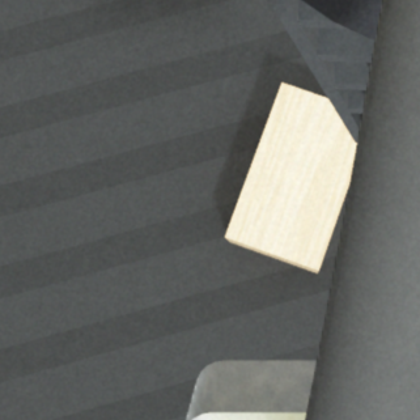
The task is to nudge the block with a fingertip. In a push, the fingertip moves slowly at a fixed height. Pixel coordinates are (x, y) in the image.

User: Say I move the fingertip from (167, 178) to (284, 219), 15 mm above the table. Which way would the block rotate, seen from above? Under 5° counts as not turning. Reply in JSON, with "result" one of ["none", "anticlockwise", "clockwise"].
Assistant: {"result": "anticlockwise"}
